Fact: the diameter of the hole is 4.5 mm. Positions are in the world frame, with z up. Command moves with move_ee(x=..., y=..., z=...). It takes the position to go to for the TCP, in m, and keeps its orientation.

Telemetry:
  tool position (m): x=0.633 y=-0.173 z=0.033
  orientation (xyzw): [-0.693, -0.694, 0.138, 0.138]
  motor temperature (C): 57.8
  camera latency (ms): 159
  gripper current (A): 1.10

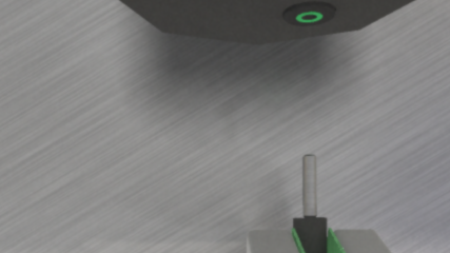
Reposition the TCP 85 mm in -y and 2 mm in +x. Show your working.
Now at x=0.633 y=-0.173 z=0.033
Move by x=0.002 y=-0.085 z=0.000
x: 0.633 + 0.002 = 0.635
y: -0.173 - 0.085 = -0.258
z: 0.033 + 0.000 = 0.033
Answer: move_ee(x=0.635, y=-0.258, z=0.033)
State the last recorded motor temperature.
57.8 C
